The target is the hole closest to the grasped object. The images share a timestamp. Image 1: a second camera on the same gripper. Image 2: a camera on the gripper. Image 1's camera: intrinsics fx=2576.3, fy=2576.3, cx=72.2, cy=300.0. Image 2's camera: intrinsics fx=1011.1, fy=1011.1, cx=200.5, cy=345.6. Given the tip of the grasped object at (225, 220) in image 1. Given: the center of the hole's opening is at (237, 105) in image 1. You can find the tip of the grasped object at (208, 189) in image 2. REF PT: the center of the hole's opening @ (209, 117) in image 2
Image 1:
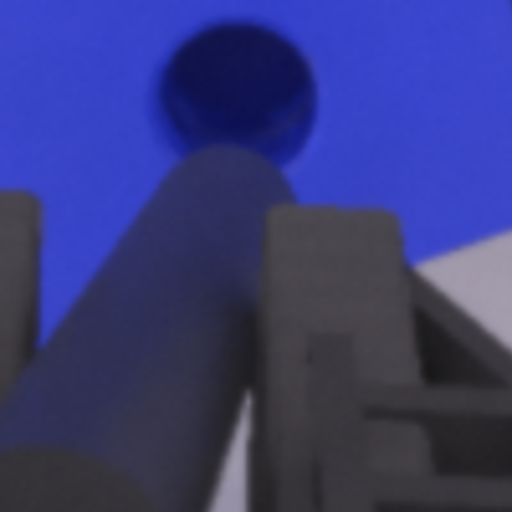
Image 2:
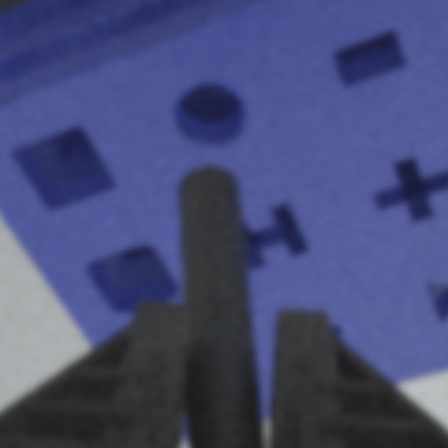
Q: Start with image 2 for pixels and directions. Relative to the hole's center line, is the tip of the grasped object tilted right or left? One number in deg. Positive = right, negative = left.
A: -3
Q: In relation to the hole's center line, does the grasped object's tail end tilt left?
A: no
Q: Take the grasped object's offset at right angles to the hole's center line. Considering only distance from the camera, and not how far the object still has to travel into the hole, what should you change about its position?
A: Move it farther from the camera
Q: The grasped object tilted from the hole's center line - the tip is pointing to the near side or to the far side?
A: near side
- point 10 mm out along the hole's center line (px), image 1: (233, 134)
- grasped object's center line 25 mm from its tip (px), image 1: (186, 297)
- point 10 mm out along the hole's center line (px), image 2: (209, 151)
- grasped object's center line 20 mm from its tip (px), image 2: (215, 286)
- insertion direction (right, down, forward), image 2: [0.02, -0.70, 0.71]
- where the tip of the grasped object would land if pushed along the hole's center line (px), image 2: (210, 103)
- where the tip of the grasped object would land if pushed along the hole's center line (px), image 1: (233, 140)
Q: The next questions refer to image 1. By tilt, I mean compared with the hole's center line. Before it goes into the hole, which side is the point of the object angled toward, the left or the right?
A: It's angled toward the right.
